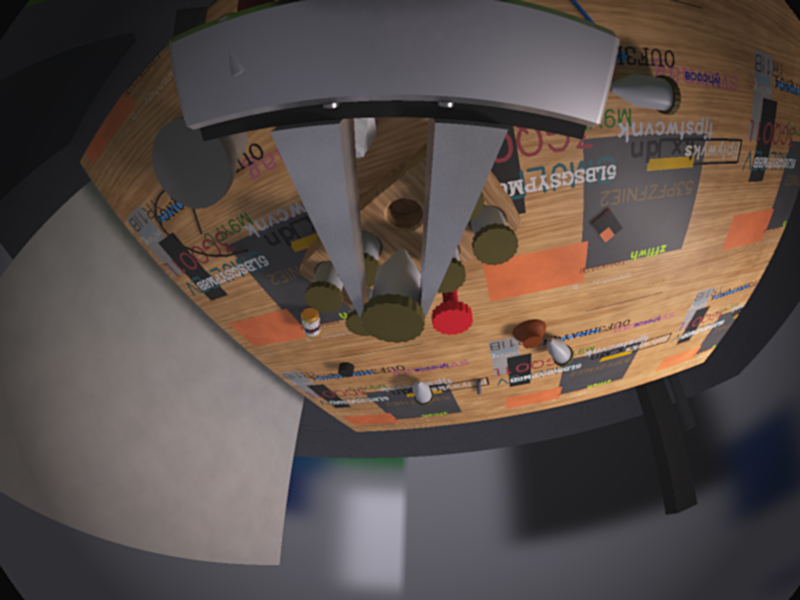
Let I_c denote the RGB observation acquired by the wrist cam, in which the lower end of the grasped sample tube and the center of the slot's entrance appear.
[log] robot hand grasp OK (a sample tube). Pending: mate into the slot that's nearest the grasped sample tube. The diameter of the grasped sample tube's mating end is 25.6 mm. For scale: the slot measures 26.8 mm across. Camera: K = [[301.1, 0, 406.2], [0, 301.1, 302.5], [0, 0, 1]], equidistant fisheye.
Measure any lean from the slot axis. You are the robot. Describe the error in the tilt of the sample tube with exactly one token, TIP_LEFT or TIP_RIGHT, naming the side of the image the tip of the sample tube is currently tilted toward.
TIP_RIGHT
